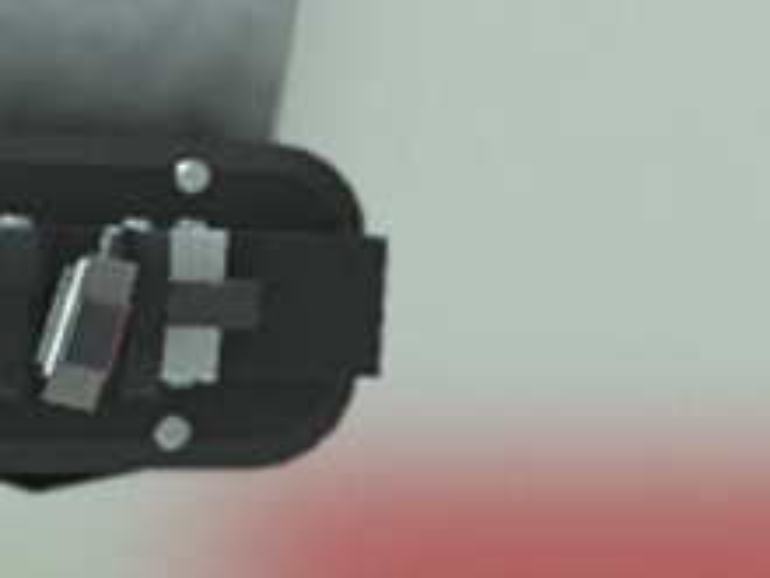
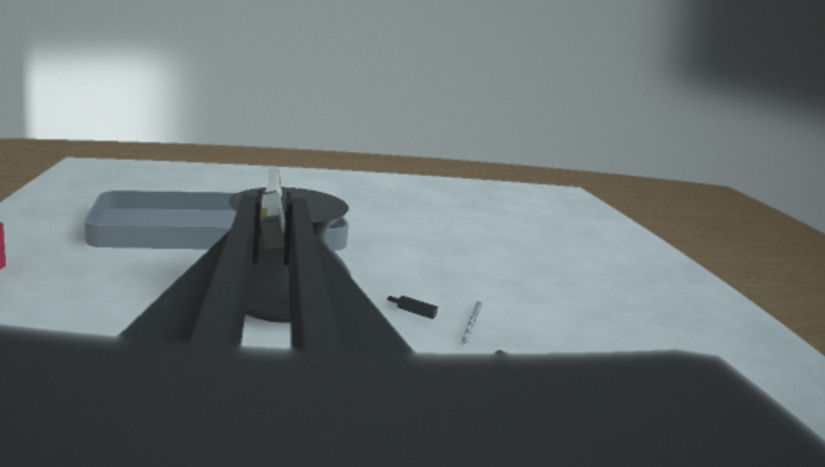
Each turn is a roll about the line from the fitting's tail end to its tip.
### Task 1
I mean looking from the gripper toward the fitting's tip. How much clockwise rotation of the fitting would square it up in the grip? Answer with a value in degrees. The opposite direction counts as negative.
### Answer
13
